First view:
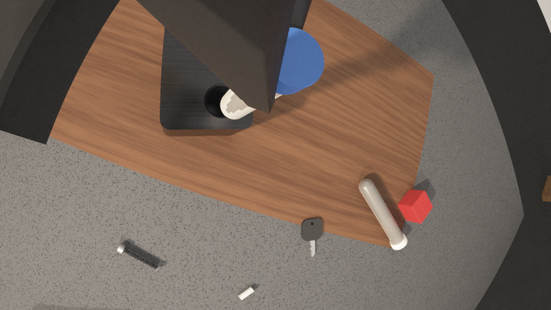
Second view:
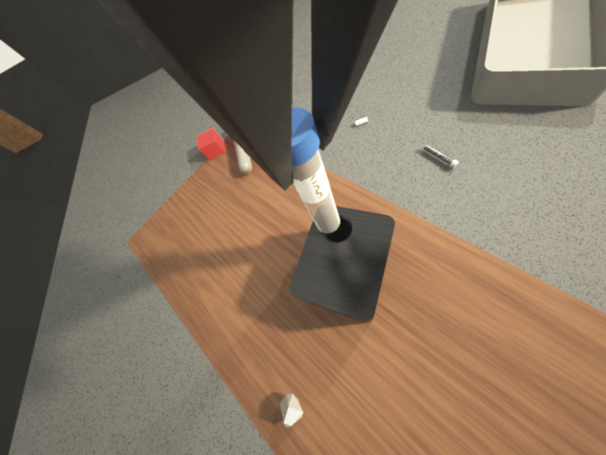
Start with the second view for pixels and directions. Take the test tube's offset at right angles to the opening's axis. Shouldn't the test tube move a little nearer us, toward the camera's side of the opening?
Yes

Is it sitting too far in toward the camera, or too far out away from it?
Too far out away from it

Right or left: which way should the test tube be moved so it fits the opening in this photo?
right

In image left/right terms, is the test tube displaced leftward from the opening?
Yes
